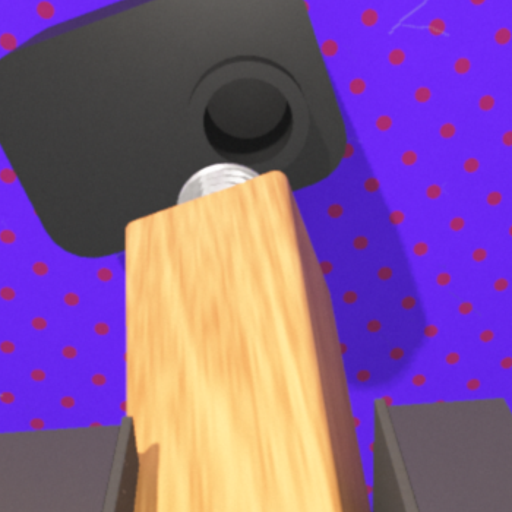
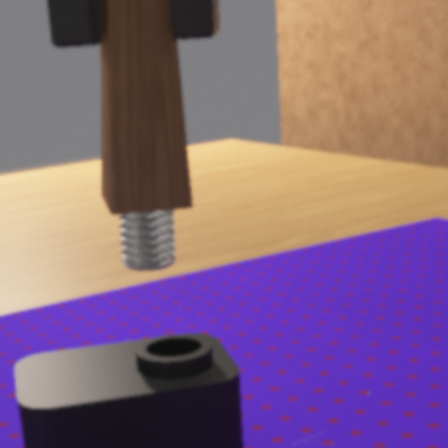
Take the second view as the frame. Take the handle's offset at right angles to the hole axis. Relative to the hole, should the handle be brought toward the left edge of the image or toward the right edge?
It should be brought toward the right edge.
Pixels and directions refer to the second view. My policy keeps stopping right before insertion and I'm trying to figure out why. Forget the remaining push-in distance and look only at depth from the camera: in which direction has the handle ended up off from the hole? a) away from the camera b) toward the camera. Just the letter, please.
b
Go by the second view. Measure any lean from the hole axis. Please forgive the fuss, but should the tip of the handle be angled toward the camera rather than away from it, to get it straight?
Yes
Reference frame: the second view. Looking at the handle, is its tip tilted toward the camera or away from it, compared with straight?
away
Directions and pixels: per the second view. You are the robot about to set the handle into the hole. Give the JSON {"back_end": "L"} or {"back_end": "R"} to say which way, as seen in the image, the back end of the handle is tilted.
{"back_end": "R"}
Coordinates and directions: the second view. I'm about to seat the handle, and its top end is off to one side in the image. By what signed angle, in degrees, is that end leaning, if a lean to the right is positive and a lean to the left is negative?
2°
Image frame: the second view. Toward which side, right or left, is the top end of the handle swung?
right
